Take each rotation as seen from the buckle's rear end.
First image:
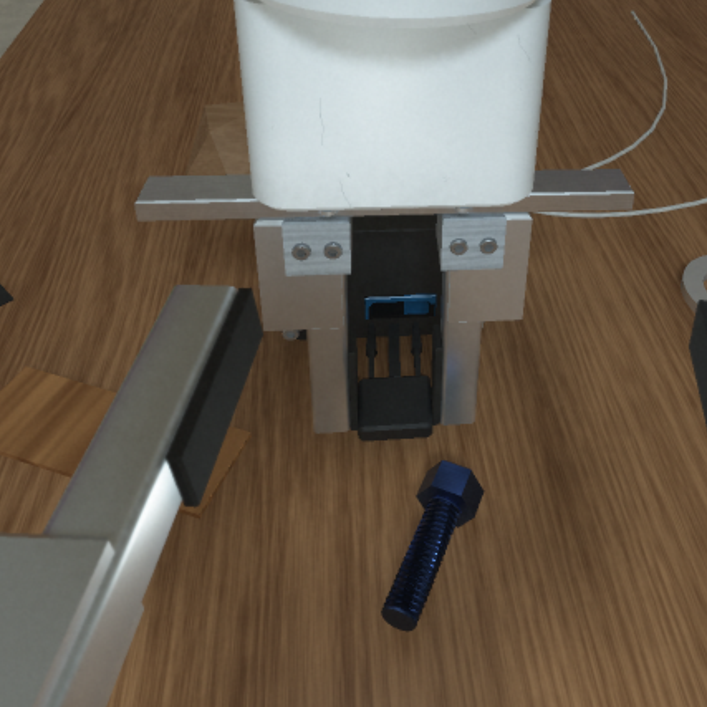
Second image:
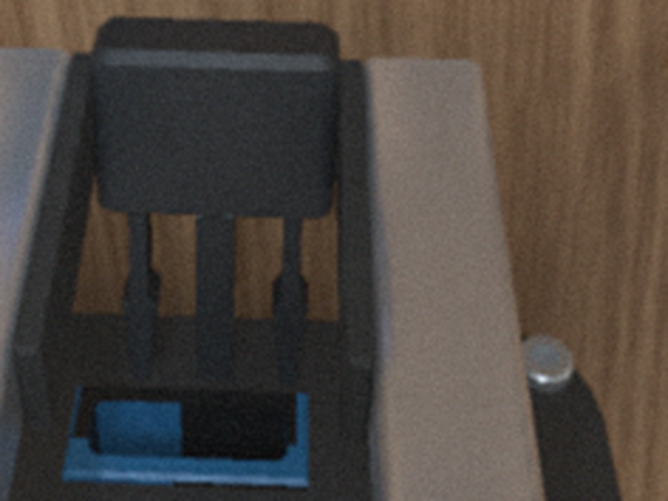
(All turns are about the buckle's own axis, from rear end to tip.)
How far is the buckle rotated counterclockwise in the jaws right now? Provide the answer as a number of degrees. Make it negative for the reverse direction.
0

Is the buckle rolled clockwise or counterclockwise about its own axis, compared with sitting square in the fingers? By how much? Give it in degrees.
0°
